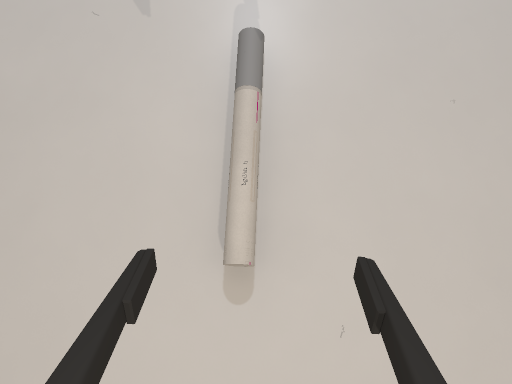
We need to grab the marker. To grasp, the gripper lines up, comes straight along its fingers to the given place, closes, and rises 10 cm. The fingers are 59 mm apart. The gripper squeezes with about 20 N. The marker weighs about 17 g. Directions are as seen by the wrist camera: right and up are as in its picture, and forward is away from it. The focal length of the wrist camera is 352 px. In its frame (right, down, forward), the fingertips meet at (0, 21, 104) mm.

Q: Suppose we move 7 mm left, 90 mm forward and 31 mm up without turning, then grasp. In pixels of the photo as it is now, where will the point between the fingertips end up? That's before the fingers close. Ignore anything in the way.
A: (242, 173)

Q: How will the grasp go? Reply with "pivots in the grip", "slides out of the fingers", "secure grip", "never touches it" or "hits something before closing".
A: secure grip

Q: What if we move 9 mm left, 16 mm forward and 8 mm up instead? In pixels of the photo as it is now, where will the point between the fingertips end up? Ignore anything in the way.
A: (230, 230)

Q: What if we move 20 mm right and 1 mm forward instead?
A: (320, 262)

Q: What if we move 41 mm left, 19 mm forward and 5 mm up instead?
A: (137, 238)

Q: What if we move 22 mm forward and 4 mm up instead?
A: (255, 239)

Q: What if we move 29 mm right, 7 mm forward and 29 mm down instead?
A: (347, 350)

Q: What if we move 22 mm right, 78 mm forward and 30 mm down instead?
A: (298, 290)

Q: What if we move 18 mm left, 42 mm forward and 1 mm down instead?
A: (212, 243)
